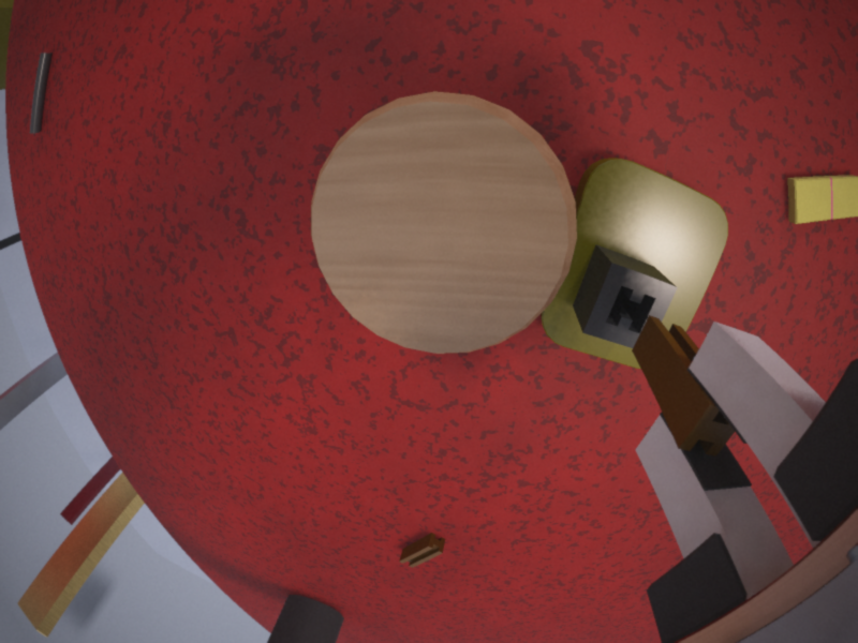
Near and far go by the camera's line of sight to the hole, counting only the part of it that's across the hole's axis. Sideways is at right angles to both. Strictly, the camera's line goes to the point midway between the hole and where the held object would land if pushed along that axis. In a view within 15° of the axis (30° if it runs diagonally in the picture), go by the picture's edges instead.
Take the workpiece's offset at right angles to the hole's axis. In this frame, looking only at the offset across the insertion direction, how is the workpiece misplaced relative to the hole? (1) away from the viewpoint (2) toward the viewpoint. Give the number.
1
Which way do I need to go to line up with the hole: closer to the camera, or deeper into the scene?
Closer to the camera.
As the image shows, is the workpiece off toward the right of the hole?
Yes
